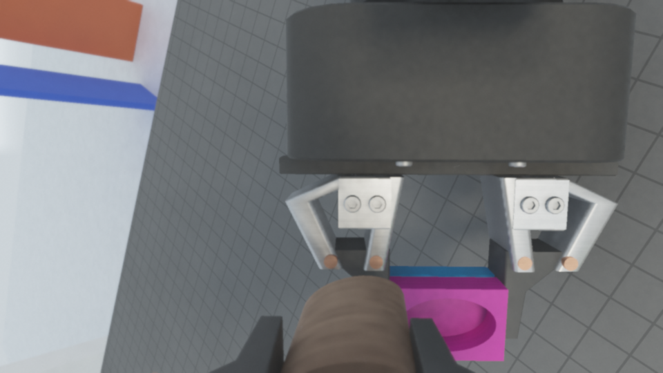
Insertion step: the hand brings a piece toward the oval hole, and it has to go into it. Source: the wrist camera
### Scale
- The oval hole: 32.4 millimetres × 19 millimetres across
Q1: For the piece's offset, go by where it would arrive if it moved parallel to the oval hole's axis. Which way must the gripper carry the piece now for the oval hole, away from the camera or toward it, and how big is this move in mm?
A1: Away from the camera, 20 mm.

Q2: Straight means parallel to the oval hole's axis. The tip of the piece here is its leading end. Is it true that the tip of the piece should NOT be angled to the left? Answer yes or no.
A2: no

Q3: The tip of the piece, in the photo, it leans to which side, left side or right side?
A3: right

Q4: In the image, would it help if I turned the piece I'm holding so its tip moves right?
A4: No

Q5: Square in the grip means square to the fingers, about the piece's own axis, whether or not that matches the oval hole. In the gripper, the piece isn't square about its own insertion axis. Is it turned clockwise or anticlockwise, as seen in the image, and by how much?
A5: anticlockwise, 16°

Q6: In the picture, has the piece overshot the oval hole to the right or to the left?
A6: It has overshot to the left.

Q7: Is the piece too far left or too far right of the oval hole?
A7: left

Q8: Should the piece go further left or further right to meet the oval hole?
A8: right

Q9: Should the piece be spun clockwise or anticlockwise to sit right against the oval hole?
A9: clockwise
